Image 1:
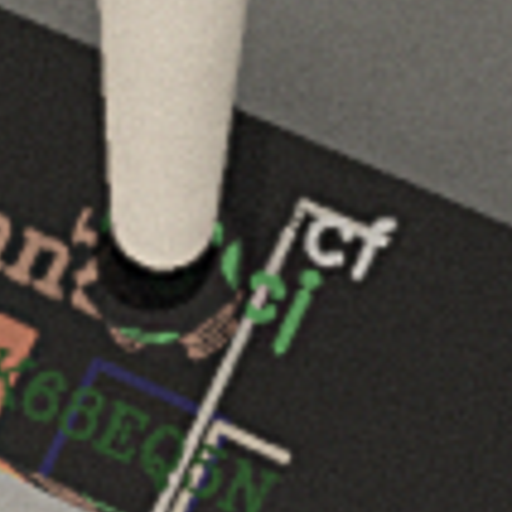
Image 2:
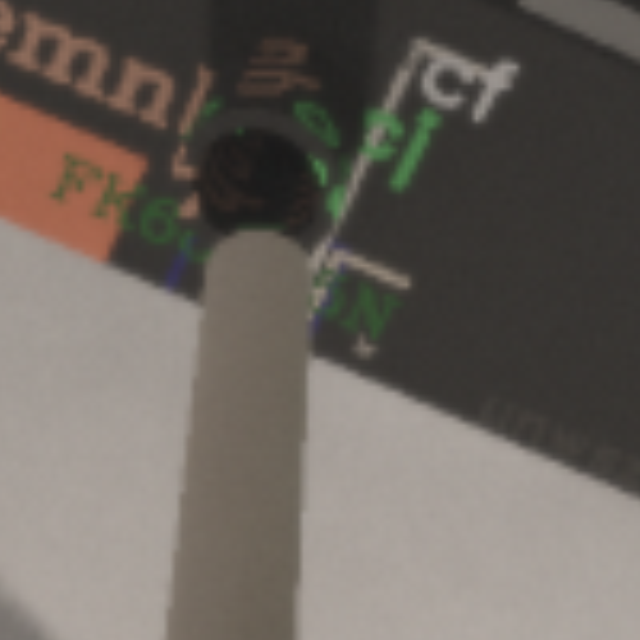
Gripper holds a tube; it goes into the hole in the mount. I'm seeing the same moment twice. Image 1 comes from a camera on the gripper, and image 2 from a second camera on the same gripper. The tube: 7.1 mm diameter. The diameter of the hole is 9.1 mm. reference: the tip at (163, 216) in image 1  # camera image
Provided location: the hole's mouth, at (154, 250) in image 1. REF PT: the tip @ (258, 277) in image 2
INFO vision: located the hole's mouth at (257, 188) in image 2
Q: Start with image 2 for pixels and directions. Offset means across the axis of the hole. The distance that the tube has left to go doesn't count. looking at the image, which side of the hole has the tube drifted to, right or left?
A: right
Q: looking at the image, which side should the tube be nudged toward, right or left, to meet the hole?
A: left
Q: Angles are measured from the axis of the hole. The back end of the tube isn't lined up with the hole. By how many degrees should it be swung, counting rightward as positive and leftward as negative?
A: -8°
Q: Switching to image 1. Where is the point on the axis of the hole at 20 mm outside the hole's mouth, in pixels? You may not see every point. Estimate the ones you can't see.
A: (116, 182)
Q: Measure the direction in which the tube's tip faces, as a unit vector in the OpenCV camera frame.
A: [0.00, 0.30, 0.96]
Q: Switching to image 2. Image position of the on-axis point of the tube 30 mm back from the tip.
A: (238, 538)
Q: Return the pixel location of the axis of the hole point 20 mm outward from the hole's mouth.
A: (203, 324)
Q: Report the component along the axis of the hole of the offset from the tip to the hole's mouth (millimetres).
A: 12.4 mm
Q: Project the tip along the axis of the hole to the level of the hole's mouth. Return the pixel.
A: (288, 195)
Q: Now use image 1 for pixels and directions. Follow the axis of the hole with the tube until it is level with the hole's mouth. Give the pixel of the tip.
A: (184, 256)
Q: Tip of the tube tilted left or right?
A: Left
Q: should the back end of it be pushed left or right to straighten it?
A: left
